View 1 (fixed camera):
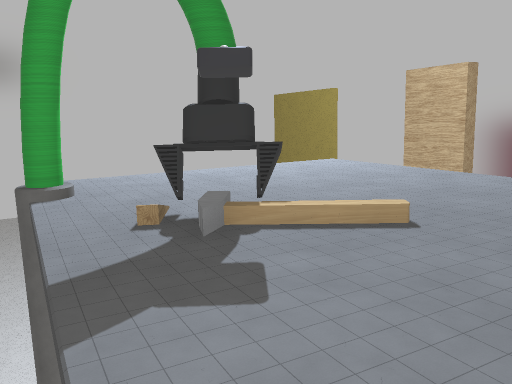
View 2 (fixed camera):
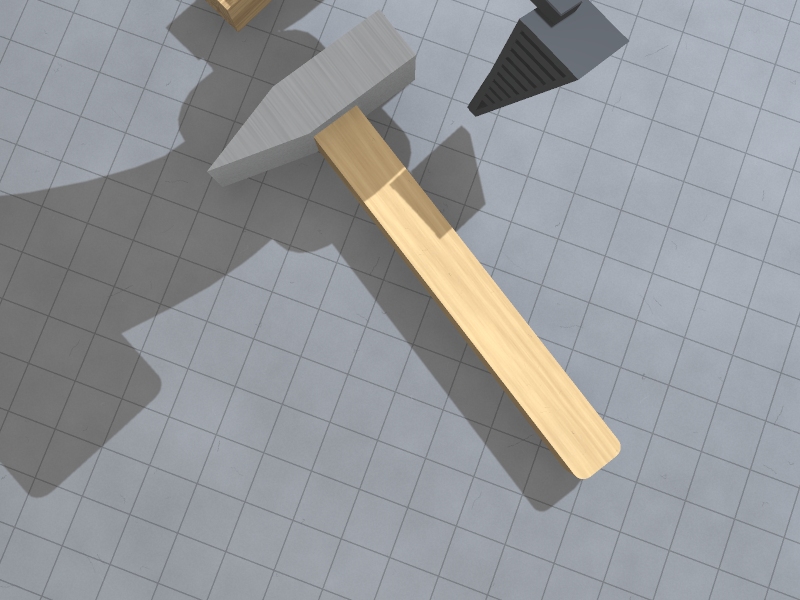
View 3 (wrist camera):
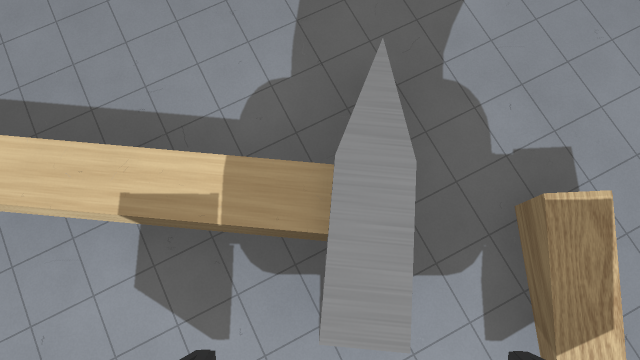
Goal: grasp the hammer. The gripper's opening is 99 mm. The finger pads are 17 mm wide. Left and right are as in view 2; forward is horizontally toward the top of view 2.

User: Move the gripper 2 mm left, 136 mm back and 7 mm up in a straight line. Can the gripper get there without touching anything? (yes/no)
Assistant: no
